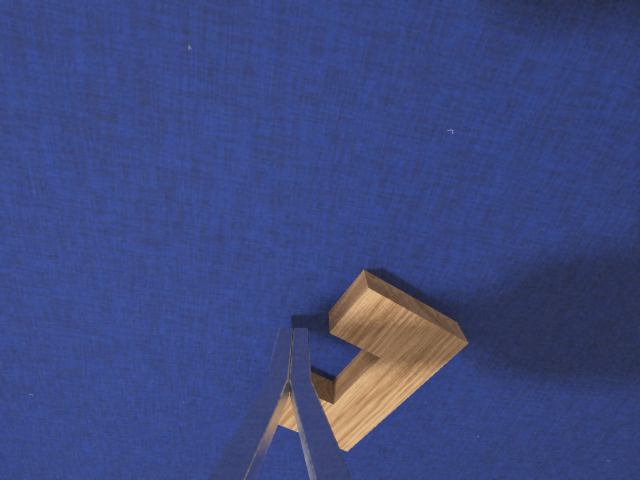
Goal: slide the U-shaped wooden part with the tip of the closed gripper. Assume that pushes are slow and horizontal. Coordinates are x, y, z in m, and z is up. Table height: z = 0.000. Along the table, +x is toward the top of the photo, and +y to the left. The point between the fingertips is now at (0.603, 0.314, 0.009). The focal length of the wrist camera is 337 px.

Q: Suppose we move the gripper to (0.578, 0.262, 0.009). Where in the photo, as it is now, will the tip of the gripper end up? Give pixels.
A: (399, 373)

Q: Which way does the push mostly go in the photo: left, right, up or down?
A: right

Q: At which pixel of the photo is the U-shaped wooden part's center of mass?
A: (360, 373)

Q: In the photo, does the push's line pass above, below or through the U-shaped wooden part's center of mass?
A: Above it

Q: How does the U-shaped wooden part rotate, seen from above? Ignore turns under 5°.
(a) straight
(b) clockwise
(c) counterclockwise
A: b

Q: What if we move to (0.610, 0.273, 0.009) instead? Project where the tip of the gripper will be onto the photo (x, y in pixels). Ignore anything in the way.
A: (381, 324)

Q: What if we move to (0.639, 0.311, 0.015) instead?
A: (298, 280)

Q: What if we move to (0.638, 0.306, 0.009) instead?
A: (310, 274)
